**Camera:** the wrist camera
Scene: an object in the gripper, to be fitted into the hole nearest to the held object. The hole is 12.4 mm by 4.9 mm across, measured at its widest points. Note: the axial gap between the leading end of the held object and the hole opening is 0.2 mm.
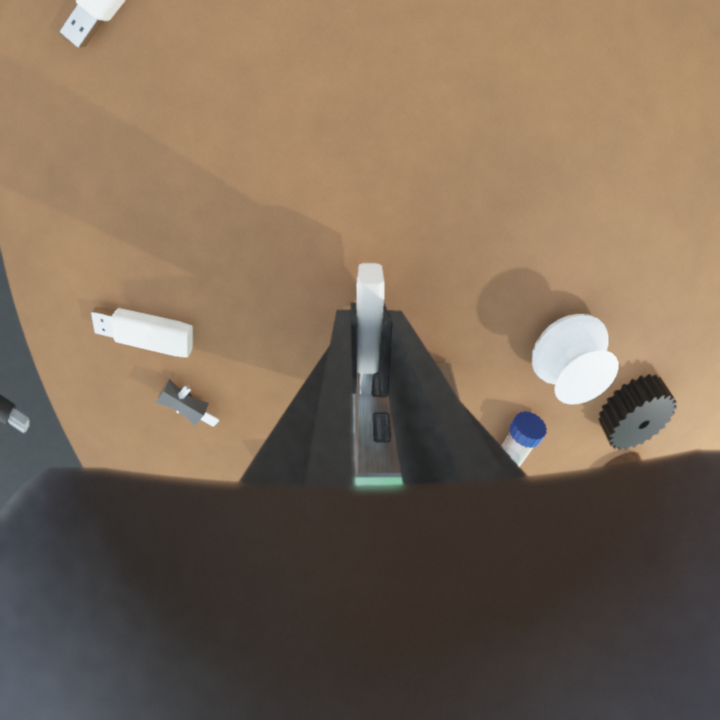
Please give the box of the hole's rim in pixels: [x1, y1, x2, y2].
[372, 373, 386, 396]
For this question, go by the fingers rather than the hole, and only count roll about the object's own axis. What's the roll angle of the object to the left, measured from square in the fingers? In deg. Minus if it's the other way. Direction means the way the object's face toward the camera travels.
0
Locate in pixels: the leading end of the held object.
(365, 383)
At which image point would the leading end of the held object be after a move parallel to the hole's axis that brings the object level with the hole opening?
(365, 383)
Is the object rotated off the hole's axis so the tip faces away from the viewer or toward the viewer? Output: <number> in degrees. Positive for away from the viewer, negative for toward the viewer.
0
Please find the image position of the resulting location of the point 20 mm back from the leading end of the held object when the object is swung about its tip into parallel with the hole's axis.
(367, 344)
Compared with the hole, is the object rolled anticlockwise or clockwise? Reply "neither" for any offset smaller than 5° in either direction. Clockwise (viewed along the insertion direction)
neither
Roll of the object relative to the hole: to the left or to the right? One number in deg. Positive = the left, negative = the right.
-1
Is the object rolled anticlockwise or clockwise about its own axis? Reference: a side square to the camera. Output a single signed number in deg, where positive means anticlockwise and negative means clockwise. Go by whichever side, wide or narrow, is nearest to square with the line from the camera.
+4
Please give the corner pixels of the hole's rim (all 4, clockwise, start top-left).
(372, 373), (384, 373), (386, 396), (373, 395)
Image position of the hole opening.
(379, 384)
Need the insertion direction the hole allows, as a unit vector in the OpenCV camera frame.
[-0.03, 0.74, 0.67]
